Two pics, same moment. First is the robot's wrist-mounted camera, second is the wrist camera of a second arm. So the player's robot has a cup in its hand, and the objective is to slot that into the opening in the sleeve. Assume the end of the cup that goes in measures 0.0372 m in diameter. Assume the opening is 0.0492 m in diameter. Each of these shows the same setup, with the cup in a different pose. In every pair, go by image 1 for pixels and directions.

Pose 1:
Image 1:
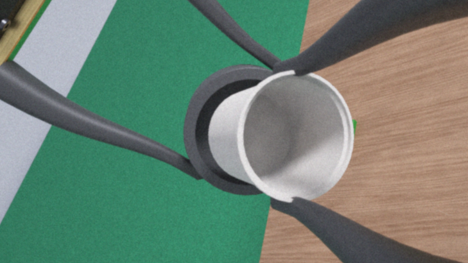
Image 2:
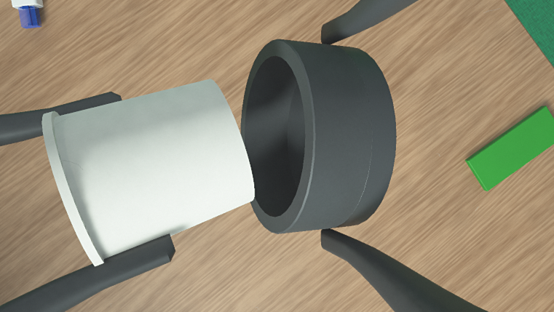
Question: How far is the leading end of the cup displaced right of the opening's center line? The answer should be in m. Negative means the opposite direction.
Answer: -0.0009

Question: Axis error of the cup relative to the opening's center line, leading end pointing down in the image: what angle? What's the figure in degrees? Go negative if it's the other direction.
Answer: 11

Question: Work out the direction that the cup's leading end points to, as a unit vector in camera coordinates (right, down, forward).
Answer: [-0.45, 0.02, 0.89]

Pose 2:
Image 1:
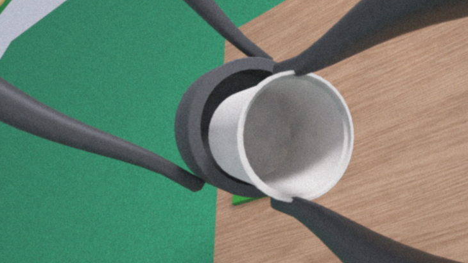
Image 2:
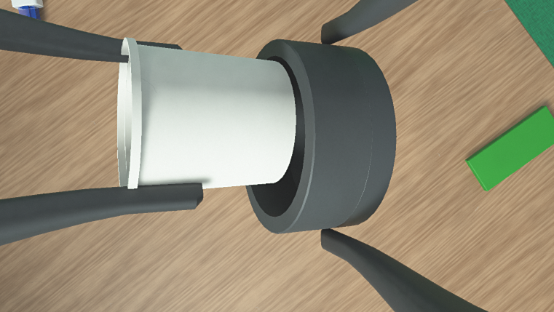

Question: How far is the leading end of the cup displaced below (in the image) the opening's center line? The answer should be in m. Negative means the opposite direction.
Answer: 0.0034

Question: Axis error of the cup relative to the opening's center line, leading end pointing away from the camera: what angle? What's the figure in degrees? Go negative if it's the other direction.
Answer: 0

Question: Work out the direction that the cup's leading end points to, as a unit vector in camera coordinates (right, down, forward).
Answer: [-0.45, 0.02, 0.90]

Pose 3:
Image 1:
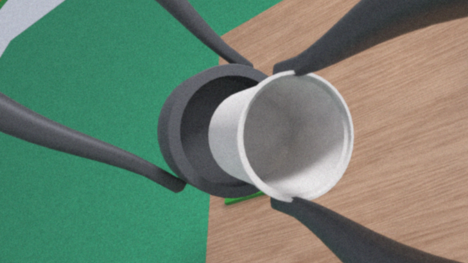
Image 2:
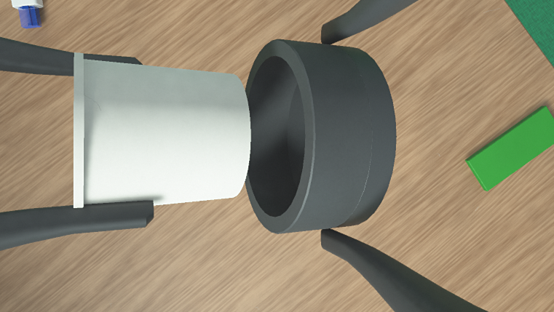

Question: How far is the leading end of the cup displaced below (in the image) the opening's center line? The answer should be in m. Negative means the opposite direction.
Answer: 0.0018

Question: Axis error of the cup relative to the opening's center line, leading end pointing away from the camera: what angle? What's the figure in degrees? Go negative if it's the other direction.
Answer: 0

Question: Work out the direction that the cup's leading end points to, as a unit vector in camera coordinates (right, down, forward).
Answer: [-0.45, 0.02, 0.89]

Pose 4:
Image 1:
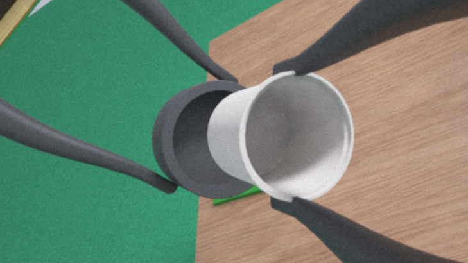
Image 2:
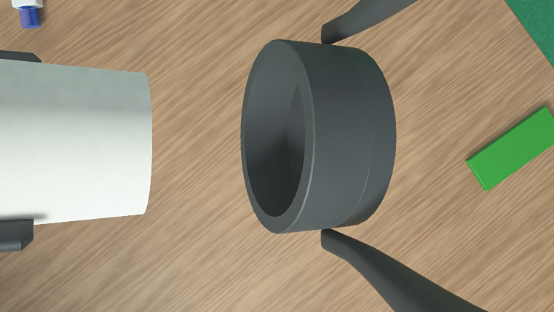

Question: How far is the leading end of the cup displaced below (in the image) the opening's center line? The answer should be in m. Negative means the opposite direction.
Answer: -0.0025

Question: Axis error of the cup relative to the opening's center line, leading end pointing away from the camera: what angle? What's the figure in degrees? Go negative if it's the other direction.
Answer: 0

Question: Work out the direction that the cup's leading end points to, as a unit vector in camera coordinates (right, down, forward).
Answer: [-0.47, 0.01, 0.88]

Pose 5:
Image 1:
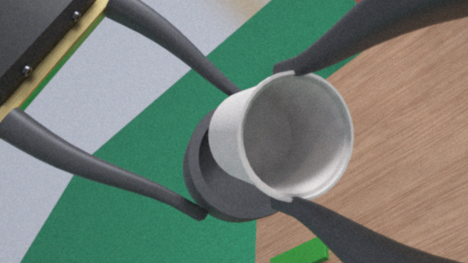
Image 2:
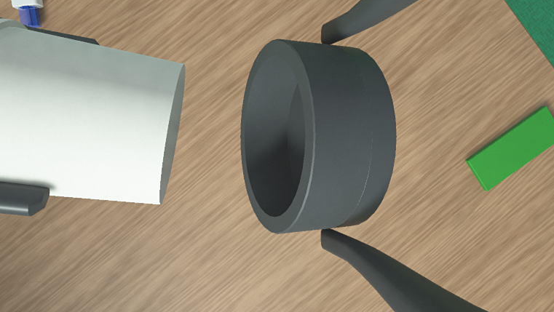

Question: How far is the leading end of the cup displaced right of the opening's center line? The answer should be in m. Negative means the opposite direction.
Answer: -0.0064

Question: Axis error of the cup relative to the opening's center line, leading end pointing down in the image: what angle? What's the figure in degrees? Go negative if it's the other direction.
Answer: -14

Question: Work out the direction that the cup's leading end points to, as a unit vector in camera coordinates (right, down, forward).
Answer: [-0.45, 0.02, 0.89]

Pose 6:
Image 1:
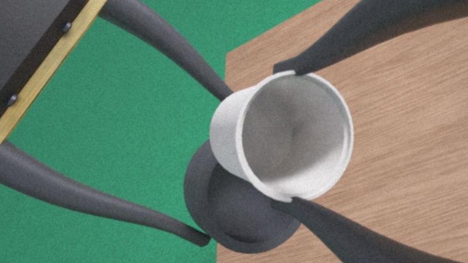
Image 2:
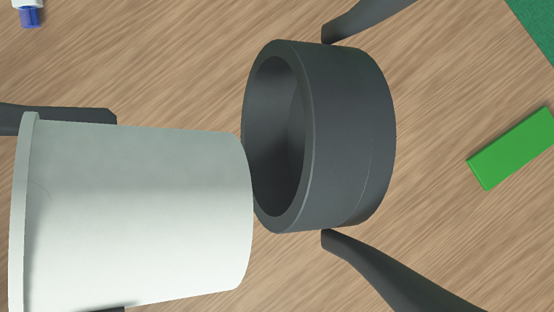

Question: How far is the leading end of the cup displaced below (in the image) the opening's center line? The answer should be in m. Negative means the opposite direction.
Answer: -0.0244

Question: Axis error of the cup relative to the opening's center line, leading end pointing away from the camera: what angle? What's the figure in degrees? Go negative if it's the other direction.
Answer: 1

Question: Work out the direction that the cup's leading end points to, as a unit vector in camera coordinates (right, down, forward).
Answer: [-0.43, 0.00, 0.90]
